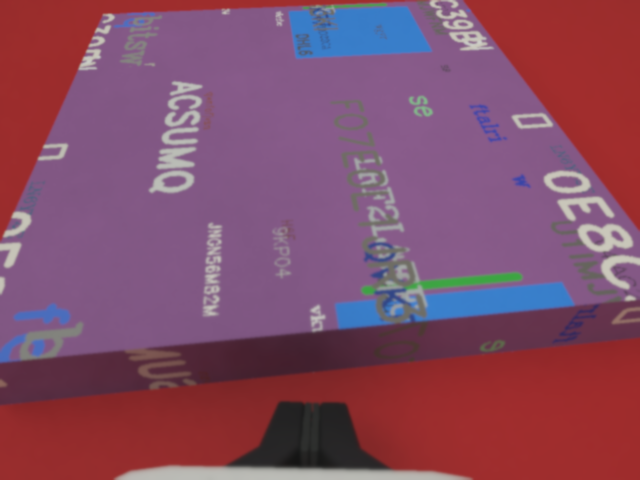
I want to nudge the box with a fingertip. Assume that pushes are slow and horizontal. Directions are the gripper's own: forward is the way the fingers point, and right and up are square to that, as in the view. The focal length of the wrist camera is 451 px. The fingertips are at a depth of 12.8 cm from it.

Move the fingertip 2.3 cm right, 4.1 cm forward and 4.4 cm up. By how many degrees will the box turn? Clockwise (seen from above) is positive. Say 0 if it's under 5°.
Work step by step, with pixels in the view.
The push goes from (312, 418) to (379, 254).
In the view, it goes mostly up.
The center of mass is at (305, 136). Projected to the push's height, it's at (305, 144).
The push's line passes right of the center of mass.
Pushing up, right of the center of mass, turns it counterclockwise.
Answer: -9

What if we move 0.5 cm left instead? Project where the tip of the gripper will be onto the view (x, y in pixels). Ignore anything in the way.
(295, 417)

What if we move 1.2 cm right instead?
(353, 418)
